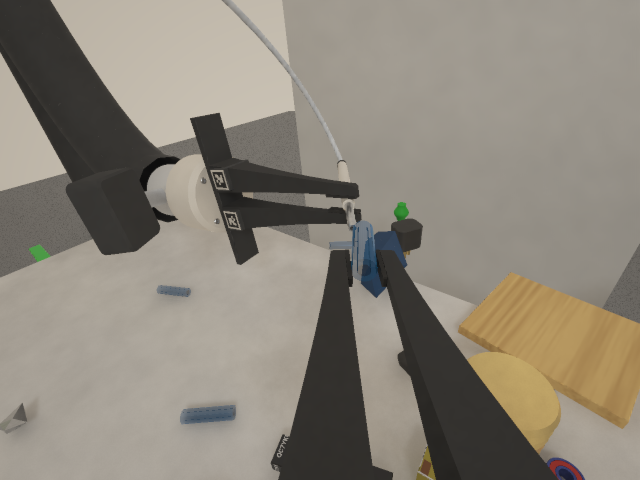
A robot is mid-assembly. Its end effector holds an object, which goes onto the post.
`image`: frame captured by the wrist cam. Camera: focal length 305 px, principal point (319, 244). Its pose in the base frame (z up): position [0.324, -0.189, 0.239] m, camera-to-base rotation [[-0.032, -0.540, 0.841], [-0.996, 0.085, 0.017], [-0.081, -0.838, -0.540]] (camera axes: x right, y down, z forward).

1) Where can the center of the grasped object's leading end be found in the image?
(362, 229)
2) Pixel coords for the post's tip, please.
(352, 228)
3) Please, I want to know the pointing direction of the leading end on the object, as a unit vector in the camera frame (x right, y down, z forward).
[0.11, -0.44, 0.89]
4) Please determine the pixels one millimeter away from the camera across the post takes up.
1.7
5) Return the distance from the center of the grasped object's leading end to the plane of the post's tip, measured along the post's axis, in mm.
3 mm
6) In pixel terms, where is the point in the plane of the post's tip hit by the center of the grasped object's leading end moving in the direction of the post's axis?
(362, 226)
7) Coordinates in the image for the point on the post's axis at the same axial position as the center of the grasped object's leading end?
(353, 231)
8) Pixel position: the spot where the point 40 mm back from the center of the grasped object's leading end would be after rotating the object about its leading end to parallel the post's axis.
(373, 277)
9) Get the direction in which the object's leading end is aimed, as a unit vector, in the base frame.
[0.98, -0.13, -0.12]
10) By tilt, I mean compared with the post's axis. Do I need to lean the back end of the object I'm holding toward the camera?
No.
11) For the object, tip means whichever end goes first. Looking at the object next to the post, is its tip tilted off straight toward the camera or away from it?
Its tip is tilted off away from the camera.
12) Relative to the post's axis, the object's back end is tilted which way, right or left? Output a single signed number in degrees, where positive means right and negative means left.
-4
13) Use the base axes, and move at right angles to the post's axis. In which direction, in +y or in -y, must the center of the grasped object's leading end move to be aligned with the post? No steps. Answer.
+y
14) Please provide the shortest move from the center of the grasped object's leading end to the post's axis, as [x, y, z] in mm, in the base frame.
[0.2, 5.0, -0.5]
